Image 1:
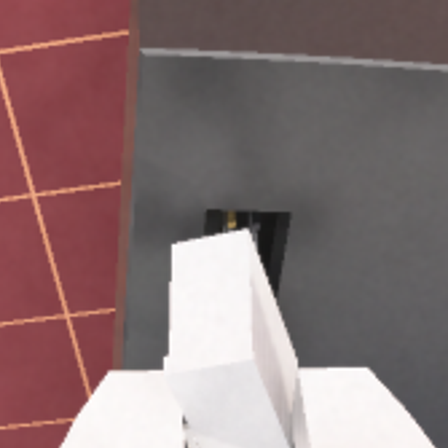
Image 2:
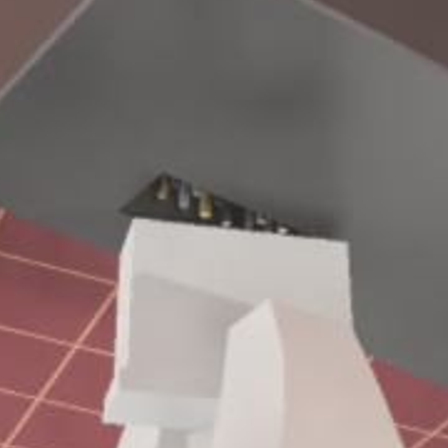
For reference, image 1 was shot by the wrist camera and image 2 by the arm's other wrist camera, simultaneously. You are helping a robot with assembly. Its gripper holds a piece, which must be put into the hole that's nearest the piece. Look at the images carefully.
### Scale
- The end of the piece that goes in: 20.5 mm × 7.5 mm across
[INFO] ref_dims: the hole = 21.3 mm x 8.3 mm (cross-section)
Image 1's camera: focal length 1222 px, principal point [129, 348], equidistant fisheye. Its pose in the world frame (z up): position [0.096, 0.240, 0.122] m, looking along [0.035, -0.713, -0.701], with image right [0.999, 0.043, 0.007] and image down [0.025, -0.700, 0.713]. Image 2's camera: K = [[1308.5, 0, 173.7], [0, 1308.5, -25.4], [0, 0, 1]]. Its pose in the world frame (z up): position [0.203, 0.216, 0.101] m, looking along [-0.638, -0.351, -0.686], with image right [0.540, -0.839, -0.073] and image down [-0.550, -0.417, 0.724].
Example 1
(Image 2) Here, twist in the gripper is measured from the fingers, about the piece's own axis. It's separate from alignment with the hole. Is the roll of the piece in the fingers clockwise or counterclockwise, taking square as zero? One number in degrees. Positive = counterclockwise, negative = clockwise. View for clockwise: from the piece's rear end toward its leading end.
18
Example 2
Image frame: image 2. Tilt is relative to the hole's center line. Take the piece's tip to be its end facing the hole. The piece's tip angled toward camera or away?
toward
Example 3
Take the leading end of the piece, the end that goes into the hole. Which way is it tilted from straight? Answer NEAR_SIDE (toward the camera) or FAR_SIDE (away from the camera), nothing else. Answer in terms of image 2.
NEAR_SIDE
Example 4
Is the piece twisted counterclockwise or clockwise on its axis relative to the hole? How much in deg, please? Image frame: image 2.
Counterclockwise, 21°
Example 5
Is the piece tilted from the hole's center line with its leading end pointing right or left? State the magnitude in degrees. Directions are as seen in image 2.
Left, 3°
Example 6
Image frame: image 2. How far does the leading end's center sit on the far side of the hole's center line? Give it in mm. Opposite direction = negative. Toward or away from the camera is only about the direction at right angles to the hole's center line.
0.1
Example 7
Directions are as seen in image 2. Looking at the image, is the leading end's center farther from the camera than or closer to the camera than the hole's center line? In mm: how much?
Farther, 0.1 mm
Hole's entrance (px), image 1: [237, 292]
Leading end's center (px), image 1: [238, 303]
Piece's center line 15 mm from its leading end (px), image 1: [240, 424]
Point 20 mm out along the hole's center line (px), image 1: [252, 443]
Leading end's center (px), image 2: [232, 246]
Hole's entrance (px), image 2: [232, 231]
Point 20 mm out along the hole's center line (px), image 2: [223, 430]
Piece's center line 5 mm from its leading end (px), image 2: [232, 294]
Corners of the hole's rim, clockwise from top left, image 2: [117, 211], [163, 172], [346, 251], [295, 285]
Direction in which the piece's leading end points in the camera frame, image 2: [0.02, -0.78, 0.62]
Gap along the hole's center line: 1.6 mm
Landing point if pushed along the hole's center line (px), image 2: [233, 232]
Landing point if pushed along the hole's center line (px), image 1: [237, 292]
